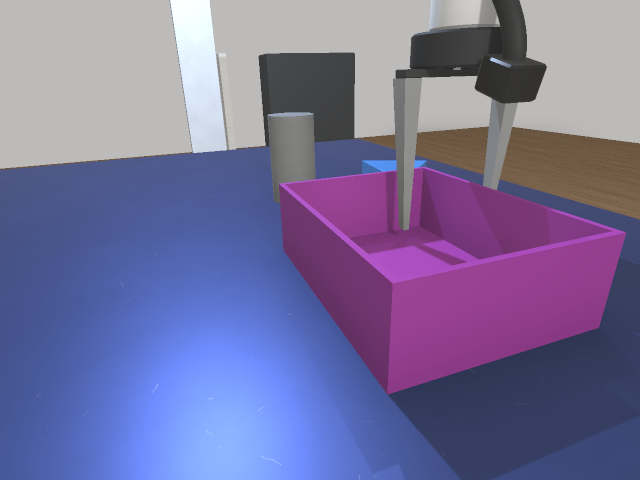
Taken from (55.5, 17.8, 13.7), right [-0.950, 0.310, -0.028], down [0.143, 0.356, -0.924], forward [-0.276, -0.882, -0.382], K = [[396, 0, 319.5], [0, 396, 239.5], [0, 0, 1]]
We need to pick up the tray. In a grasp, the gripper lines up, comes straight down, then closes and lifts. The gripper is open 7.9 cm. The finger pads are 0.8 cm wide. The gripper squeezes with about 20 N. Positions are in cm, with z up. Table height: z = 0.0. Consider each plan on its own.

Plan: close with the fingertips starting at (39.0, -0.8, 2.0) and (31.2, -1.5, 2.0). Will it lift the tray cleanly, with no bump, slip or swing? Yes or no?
Yes

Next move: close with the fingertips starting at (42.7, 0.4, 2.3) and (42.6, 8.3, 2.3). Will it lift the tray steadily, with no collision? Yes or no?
Yes

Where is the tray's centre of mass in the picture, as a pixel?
(411, 255)

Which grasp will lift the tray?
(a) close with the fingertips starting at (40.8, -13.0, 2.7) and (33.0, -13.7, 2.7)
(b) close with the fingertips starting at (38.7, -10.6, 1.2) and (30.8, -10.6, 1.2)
(b)

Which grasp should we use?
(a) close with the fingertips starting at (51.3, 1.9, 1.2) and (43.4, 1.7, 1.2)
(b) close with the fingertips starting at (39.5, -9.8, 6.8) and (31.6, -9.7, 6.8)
(a)

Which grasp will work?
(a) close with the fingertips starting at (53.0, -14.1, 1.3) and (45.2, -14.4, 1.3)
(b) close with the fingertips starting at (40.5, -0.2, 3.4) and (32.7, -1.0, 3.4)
(b)

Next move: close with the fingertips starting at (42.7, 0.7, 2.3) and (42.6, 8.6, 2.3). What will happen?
It's held firmly, and lifts cleanly.
